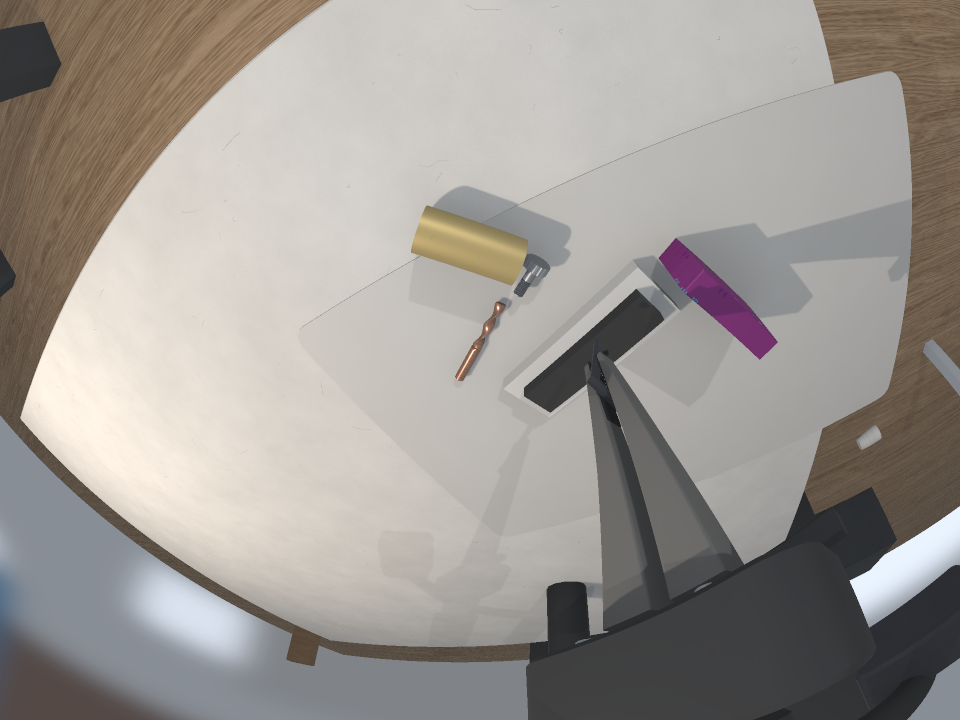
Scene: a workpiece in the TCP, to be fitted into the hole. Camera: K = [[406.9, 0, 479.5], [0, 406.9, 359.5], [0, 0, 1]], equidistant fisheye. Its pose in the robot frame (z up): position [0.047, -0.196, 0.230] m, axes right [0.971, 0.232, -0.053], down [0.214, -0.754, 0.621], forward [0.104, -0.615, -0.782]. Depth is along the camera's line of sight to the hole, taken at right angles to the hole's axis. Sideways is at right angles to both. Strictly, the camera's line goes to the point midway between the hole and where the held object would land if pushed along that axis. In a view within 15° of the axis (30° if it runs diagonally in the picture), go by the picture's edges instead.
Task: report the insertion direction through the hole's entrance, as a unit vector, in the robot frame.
[0.00, 0.00, -1.00]

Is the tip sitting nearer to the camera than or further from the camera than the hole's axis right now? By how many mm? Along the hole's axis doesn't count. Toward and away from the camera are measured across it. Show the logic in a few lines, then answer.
Tip at (597,342), hole at (606,353)
Gap along the axis ≈ 24.5 mm
Pushed straight in, it lands at (589,315)
Its miss has a component of 40.8 px nearer to the camera
Scale that way ≈ 1.43 px/mm
Offset = 40.8 / 1.43 = 28.5 mm
Final answer: nearer, 28.5 mm

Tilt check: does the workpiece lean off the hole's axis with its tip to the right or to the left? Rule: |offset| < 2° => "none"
right

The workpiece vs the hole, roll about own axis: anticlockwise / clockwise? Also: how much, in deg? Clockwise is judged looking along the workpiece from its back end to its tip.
Unclear from this view: somewhere between 25° clockwise and 16° anticlockwise. A closer look or another angle would help.

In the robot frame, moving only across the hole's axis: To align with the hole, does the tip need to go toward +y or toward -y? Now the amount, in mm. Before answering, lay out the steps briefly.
Move to the right ≈ 2.5 mm, along [0.79, 0.61, 0.00]
Move further from the camera ≈ 28.6 mm, along [0.61, -0.79, 0.00]
y: 2.5 × 0.61 + 28.6 × -0.79 = -21.1 mm
Final answer: -y, 21.1 mm

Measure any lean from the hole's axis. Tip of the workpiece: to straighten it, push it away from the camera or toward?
Toward

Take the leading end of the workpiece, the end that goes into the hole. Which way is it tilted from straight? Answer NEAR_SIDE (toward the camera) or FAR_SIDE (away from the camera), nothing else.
FAR_SIDE

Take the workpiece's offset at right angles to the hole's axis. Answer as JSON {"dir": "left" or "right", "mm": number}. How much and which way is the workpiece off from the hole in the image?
{"dir": "left", "mm": 2.5}

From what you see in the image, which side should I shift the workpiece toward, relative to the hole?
The right

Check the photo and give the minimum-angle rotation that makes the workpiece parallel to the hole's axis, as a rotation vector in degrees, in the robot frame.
[12, 18, 0]

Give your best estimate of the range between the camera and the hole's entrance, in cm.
24.0 cm

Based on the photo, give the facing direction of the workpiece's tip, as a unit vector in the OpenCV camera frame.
[0.29, -0.36, 0.89]

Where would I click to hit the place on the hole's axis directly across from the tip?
(614,381)
